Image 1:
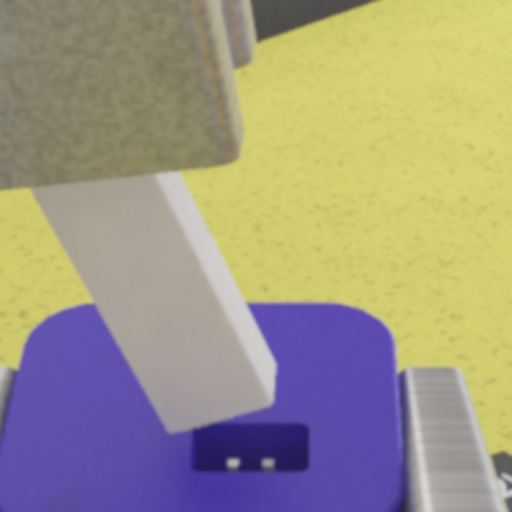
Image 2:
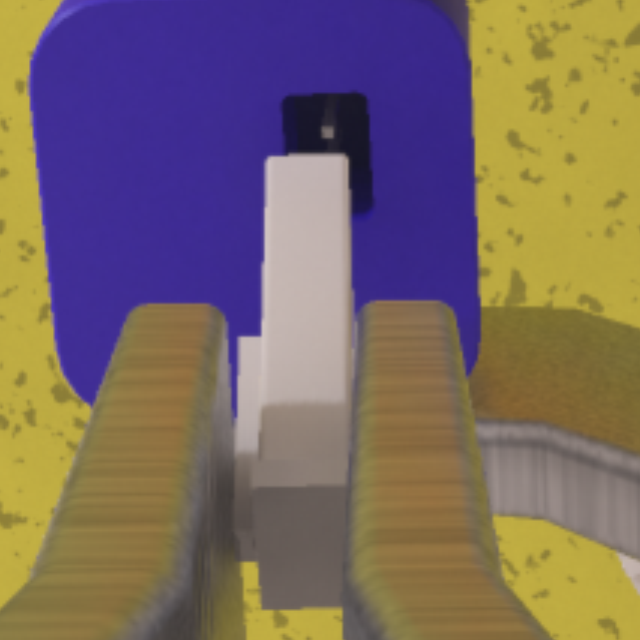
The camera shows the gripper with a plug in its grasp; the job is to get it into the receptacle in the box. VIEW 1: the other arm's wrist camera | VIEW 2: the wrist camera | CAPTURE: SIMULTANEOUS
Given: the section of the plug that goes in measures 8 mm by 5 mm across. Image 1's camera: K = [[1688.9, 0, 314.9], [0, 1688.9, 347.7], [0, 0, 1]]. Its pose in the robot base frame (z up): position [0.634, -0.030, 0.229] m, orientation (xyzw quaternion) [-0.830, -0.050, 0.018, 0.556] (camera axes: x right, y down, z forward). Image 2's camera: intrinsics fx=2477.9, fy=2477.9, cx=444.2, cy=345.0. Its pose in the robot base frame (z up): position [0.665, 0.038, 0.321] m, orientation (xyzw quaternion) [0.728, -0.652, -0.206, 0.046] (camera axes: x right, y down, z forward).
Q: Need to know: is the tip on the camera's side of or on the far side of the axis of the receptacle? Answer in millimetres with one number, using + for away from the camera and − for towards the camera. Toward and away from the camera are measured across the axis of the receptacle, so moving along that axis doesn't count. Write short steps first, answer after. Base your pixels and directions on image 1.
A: Image 1: tip at (223, 400), receptacle at (250, 447)
Image 2: tip at (309, 203), receptacle at (328, 158)
Let g be the gap along the axis, d the offset away from image 1's camera, and s the offset to the right in image 1
s ≈ -1.8 mm
In image 1 it looks 3.4 mm out along the axis: 0.77 g + 0.64 d + 0.01 s = 3.4
In image 2 it looks -0.7 mm across the axis (right is positive): -0.97 d - 0.26 s = -0.7
Solving: g = 3.4 mm, d = 1.2 mm
Answer: +1.2

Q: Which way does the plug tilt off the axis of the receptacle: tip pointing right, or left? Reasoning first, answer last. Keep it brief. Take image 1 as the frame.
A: Tip at (223, 400)
10 mm back along its center line: (166, 292)
If it were straight, that would be at (218, 283)
The difference has a component of 53.1 px left
At about 14.9 px/mm, that's 53.1 / 14.9 = 3.6 mm
Its back end leans asin(3.6 / 10) = 21° that way, so its tip points right
Answer: Right

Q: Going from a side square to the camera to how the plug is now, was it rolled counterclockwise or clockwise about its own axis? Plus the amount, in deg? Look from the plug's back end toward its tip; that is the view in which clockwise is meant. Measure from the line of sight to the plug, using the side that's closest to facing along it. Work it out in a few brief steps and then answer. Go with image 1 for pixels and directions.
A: Across its tip, its midline runs from (171, 414) to (276, 385)
Square to the camera, that would run from (173, 427) to (273, 373)
So it's rolled about 21° clockwise
Answer: 21 degrees clockwise
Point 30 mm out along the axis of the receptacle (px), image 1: (238, 66)
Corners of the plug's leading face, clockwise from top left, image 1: (174, 392), (277, 363), (274, 408), (168, 438)
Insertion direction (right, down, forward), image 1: [0.00, 0.81, 0.59]
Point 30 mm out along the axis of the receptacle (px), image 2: (302, 326)
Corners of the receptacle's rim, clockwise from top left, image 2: (280, 95), (367, 91), (374, 220), (289, 223)
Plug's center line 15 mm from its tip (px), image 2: (308, 365)
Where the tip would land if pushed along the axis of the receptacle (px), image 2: (312, 186)
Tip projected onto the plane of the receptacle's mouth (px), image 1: (224, 437)

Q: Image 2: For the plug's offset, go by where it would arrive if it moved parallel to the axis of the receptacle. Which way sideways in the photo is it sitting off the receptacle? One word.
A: left

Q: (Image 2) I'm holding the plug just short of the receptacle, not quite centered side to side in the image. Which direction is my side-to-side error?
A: Leftward.

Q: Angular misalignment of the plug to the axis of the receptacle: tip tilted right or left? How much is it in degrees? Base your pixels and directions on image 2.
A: 5 degrees left
